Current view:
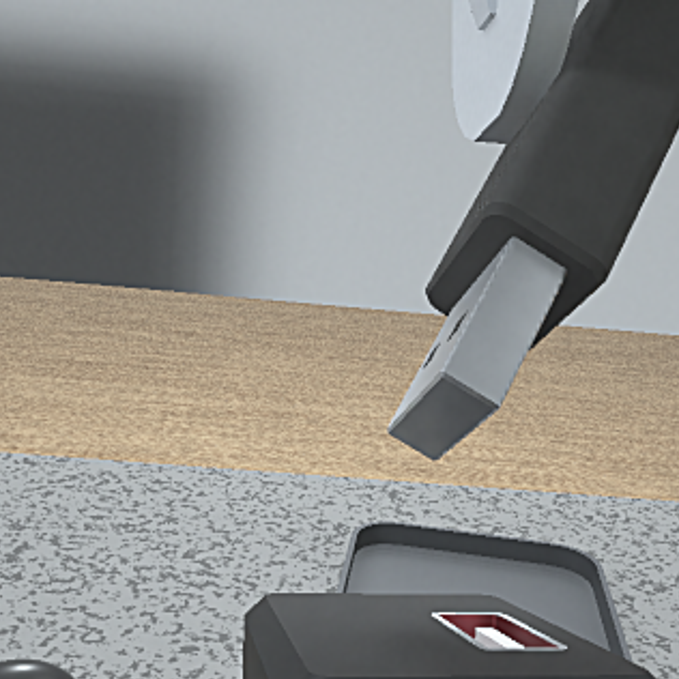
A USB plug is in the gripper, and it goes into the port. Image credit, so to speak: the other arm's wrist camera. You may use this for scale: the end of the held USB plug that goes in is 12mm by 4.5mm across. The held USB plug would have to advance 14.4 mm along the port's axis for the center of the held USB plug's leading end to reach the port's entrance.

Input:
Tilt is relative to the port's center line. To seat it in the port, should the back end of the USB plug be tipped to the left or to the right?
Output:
left
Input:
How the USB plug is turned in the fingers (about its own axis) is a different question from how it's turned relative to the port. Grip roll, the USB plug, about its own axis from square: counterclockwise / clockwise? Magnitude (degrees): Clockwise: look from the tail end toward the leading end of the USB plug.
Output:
5.3 deg counterclockwise
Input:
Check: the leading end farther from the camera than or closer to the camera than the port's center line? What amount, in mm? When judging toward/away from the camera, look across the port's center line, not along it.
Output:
1.2 mm closer
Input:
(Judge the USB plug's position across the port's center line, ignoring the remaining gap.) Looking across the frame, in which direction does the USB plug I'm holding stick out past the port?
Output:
To the left.
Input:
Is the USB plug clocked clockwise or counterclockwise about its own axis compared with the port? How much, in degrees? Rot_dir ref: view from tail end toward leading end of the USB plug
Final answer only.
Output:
0.0 deg
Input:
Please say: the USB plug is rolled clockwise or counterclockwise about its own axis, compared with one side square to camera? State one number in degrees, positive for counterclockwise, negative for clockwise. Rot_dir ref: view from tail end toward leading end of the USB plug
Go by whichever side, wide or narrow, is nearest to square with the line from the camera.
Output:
+8.9
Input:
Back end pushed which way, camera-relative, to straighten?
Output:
Toward the camera.
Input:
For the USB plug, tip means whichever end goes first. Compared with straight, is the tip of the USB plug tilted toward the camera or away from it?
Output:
The tip is tilted 27.9° toward the camera.
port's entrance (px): [493, 630]
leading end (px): [437, 422]
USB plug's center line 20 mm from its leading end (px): [547, 211]
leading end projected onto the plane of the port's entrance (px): [429, 629]
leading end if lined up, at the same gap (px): [502, 425]
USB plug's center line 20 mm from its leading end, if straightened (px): [449, 125]
